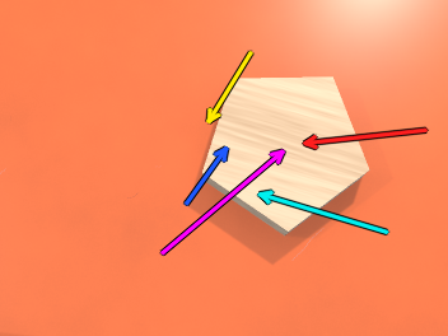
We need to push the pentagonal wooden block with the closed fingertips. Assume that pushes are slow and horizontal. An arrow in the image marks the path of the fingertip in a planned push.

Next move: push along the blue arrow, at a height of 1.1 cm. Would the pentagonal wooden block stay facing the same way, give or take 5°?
No
